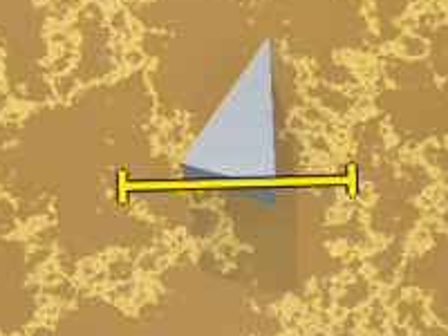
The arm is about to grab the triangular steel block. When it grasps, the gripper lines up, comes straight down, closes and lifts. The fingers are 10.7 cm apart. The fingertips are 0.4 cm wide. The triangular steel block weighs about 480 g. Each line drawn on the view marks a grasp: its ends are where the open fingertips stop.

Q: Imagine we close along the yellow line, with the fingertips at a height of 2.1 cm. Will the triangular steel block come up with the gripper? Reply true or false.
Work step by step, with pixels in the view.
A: Open fingertips: (122, 186) and (352, 179)
Way in: clear.
The fingers overlap it by 1.8 cm from their tips.
They meet a corner or a slope.
That's too steep for friction to hold.
Answer: false
